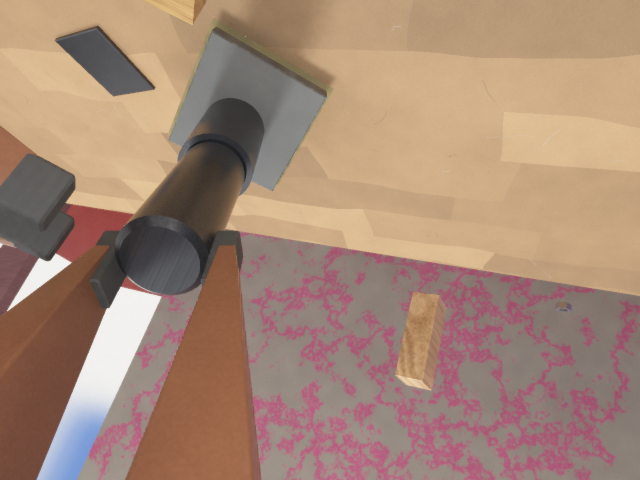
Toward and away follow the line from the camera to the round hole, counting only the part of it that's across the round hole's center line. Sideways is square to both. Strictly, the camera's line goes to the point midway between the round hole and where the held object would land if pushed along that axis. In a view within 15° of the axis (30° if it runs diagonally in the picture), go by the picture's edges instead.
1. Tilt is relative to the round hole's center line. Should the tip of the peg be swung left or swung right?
It should be swung left.
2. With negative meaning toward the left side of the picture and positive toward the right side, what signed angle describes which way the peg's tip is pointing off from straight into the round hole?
+2°
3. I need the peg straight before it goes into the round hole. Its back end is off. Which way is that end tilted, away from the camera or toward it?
Toward the camera.
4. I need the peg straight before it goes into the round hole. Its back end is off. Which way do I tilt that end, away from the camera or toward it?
Away from the camera.
